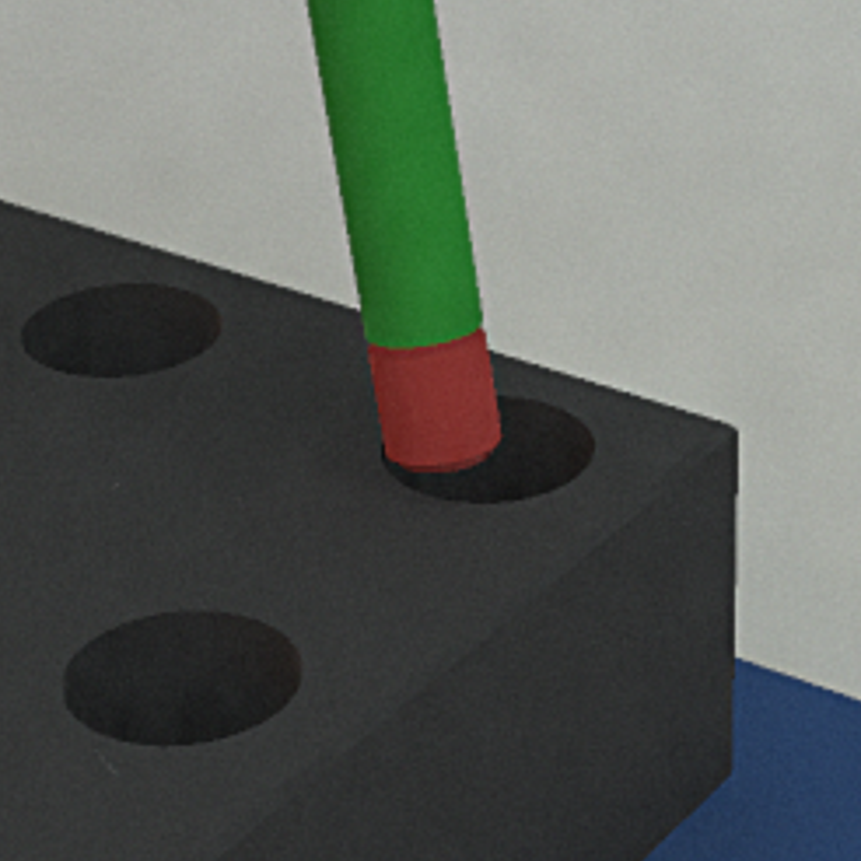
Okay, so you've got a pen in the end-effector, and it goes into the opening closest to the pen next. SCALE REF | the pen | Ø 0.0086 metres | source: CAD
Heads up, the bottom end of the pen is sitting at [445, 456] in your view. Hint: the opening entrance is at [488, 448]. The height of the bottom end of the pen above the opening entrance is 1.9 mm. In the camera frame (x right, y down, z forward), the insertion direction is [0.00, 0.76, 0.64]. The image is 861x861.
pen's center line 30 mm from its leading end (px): [377, 40]
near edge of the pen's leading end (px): [445, 472]
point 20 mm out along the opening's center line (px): [476, 198]
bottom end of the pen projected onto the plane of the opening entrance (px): [447, 478]
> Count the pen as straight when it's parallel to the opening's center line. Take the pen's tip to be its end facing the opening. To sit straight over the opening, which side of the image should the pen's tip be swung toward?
Left
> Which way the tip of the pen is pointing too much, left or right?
It points too much to the right.
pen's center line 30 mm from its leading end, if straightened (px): [423, 61]
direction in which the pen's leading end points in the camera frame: [0.12, 0.86, 0.50]
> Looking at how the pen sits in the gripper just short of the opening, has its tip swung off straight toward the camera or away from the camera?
Its tip has swung 10° toward the camera.
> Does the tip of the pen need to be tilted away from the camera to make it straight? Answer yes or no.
yes
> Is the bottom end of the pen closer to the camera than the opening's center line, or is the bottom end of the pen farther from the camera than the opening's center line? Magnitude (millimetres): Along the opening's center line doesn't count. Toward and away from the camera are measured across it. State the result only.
closer, 4.3 mm
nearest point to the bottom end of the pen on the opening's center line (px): [487, 426]
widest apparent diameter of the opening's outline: 214 px
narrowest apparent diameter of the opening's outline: 107 px
